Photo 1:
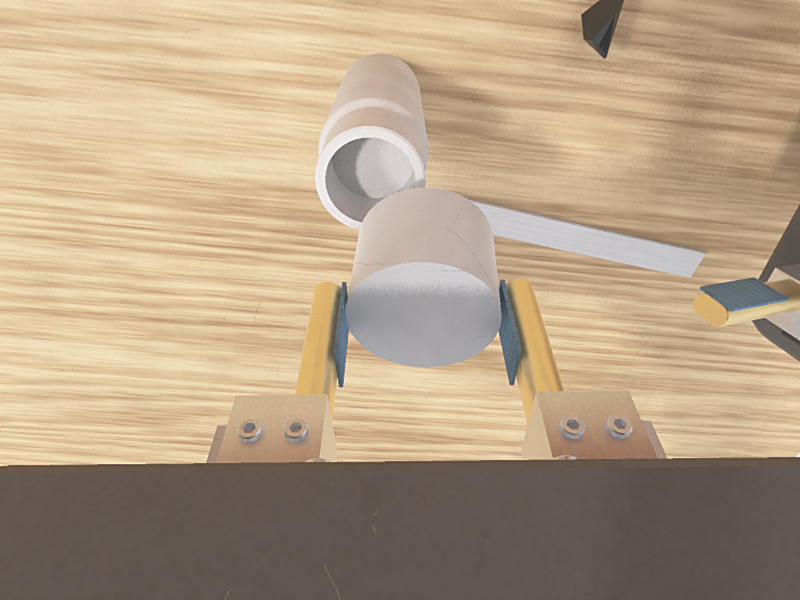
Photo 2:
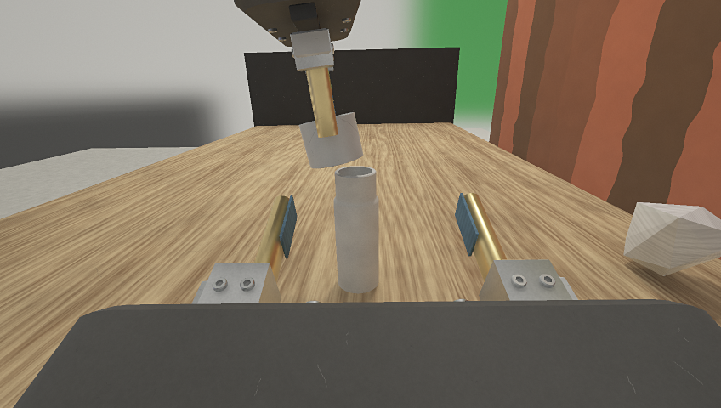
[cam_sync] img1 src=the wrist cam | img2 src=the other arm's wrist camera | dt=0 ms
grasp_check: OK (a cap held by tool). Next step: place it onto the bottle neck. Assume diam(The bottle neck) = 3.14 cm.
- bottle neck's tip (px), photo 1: x=370, y=182
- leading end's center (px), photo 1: x=425, y=243
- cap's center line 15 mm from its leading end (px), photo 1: x=424, y=280
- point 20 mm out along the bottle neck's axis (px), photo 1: x=366, y=213
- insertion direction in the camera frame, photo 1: [0.00, -0.57, 0.82]
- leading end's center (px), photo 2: x=336, y=160
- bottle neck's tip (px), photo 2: x=355, y=171
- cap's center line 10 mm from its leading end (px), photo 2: x=333, y=146
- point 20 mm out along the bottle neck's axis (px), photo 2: x=354, y=144
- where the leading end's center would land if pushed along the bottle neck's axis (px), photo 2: x=337, y=177
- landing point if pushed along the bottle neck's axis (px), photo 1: x=423, y=224
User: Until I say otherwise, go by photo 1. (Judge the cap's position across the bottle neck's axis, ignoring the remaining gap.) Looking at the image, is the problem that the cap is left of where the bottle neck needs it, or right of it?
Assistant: It's right of it.
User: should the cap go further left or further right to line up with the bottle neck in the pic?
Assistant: further left
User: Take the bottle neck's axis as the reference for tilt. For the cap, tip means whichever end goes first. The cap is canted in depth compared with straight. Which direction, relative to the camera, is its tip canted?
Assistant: Toward the camera
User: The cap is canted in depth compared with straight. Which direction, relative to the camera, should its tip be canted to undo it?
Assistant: Away from the camera
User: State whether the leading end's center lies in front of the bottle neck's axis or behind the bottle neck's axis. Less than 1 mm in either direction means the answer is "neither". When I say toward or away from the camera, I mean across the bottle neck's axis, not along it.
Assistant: behind
